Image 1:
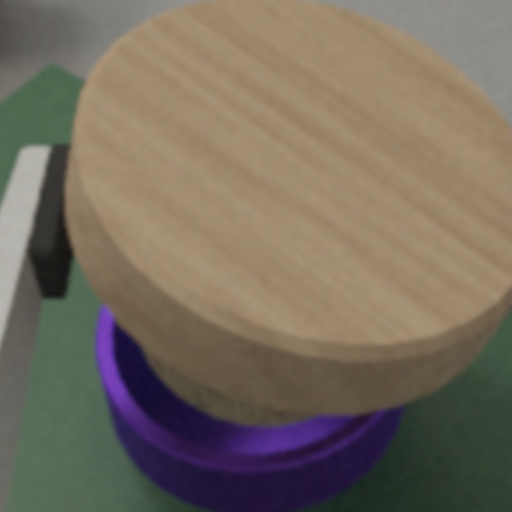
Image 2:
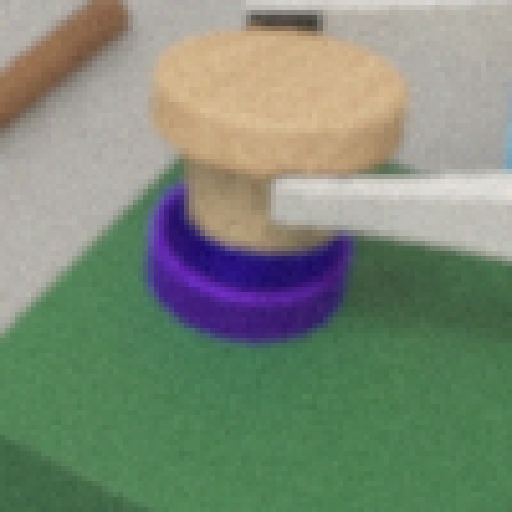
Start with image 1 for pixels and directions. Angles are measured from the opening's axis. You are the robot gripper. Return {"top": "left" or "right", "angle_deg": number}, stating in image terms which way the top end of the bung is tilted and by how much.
{"top": "right", "angle_deg": 15}
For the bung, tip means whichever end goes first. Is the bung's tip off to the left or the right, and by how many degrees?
The left, 15°
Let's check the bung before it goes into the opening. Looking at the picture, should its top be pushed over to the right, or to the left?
Left
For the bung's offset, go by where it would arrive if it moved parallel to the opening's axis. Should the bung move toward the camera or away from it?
away
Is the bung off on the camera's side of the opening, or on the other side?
the camera's side
